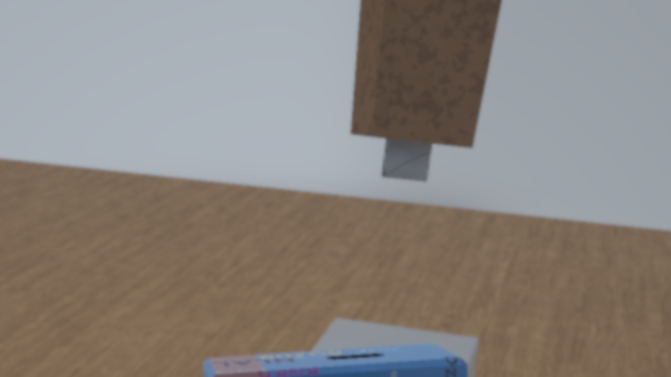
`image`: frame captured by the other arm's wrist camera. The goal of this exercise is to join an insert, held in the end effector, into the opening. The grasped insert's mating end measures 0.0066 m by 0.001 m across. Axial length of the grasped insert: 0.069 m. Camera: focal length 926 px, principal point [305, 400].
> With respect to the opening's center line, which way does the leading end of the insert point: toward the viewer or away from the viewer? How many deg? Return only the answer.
Away, 2.6°
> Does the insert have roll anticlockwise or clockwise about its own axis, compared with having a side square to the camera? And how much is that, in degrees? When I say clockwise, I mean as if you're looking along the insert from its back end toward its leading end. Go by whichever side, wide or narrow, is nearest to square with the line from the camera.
Anticlockwise, 16.4°
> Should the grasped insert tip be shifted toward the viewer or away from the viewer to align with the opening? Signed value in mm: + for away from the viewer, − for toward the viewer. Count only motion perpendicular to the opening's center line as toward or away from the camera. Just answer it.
-7.5
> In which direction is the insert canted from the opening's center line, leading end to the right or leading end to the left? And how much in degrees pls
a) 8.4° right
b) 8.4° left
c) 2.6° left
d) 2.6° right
b
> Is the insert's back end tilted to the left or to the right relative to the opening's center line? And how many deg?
Right, 8.4°
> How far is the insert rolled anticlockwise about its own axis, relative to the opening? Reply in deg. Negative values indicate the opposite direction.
+0.7
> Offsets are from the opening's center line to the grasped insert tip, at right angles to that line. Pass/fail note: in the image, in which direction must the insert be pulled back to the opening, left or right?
Left
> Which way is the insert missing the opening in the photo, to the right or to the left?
It's missing it to the right.
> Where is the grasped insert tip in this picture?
[404, 179]
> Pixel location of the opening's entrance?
[355, 356]
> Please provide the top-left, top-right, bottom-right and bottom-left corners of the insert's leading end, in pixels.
[380, 176], [425, 181], [427, 181], [382, 177]
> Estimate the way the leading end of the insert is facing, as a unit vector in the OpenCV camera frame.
[-0.11, 0.95, 0.28]
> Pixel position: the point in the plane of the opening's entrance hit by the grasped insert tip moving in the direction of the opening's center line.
[406, 345]
